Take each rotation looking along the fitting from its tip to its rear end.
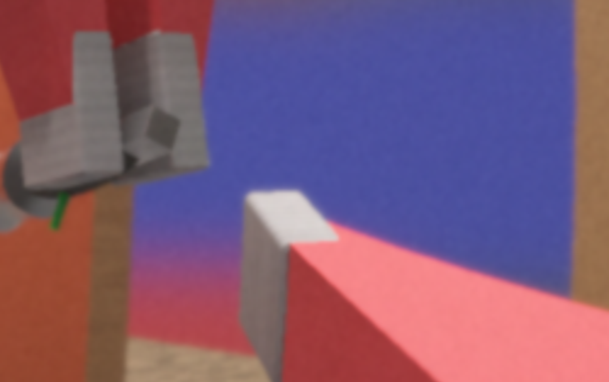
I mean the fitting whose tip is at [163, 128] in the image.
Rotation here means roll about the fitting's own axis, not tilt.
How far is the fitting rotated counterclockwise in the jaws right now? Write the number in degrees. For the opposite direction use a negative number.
-28
